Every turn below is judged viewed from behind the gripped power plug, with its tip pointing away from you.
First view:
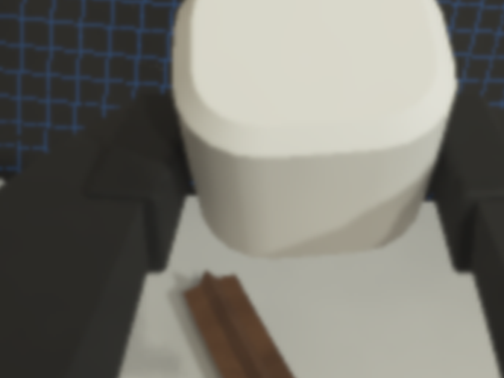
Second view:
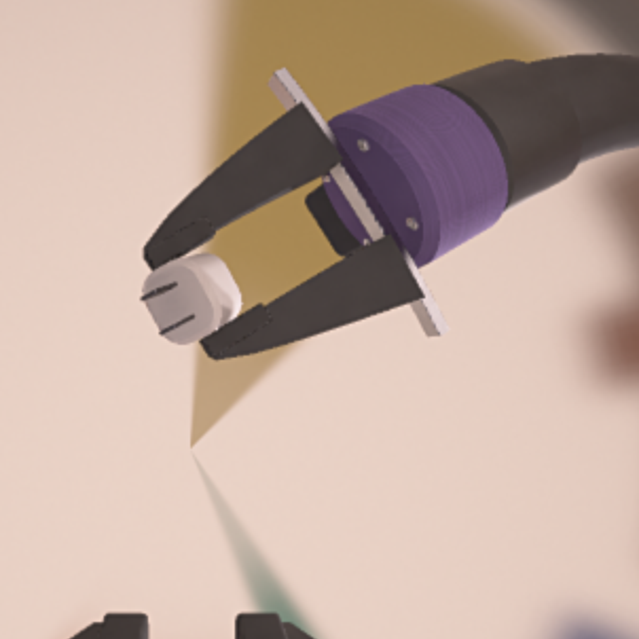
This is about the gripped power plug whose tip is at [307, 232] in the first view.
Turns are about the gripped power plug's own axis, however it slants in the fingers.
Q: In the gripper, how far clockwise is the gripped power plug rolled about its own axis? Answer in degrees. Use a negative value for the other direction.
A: -5
